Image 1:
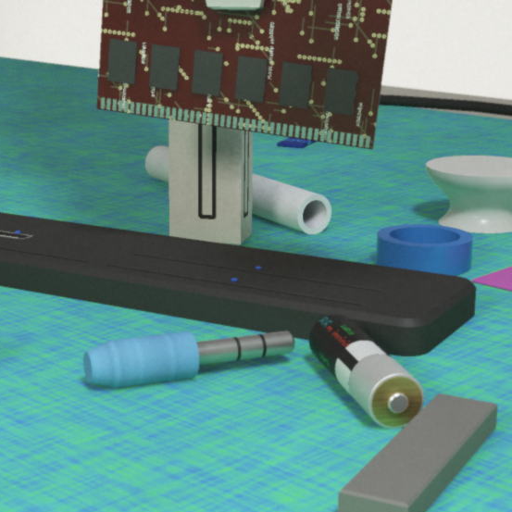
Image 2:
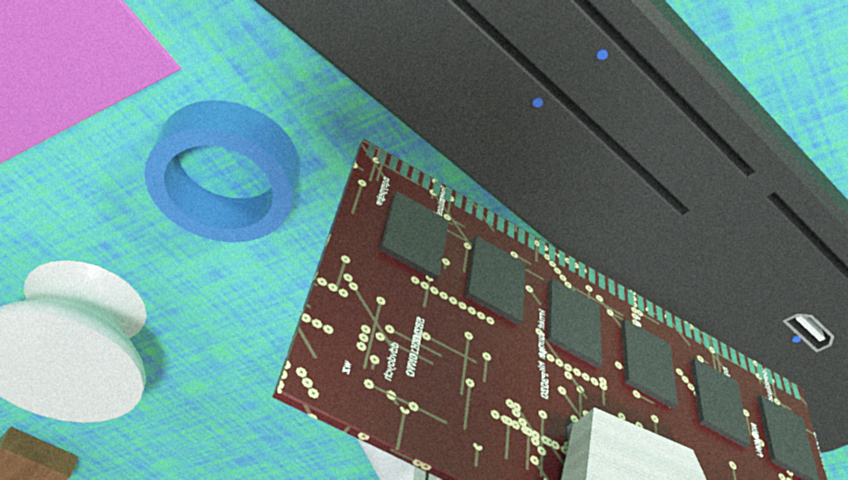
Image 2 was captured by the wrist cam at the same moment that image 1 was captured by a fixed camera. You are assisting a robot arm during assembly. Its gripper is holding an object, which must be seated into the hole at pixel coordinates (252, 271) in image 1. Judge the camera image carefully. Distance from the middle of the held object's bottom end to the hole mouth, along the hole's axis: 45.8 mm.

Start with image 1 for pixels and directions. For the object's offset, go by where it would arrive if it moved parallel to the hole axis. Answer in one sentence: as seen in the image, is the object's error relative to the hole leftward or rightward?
Its error is leftward.
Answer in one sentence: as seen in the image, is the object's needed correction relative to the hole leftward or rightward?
Its needed correction is rightward.
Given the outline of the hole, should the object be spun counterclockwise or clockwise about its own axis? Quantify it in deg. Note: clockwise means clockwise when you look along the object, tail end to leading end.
14.2° clockwise
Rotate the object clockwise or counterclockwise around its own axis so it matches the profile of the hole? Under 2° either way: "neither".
Clockwise
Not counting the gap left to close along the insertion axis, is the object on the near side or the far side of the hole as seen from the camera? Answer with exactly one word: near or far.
far
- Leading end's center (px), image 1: [231, 128]
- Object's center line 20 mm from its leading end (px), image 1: [237, 65]
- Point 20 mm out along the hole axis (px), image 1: [253, 210]
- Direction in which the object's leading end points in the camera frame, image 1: [-0.07, 0.93, 0.35]
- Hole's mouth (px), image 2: [553, 90]
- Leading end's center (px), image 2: [594, 273]
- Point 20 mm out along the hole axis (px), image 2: [556, 152]
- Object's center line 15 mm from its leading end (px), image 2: [596, 334]
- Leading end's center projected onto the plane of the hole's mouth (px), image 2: [580, 112]
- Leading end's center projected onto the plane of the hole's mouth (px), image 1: [230, 268]
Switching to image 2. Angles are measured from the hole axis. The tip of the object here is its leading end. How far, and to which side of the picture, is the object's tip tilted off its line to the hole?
2.0° to the right
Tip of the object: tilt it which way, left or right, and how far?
2.0° to the left
